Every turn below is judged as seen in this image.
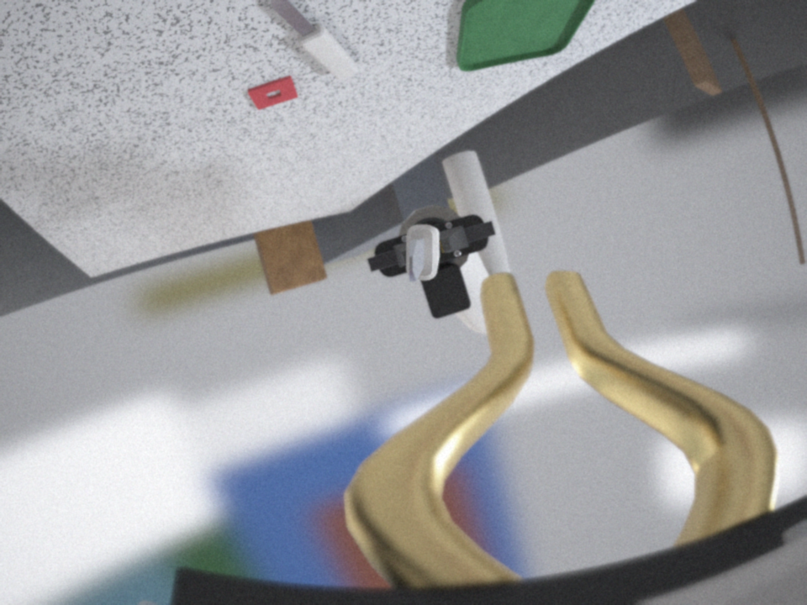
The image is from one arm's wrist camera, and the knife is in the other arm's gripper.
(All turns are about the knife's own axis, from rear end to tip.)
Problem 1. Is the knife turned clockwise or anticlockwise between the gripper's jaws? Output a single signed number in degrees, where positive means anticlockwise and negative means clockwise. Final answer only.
-18
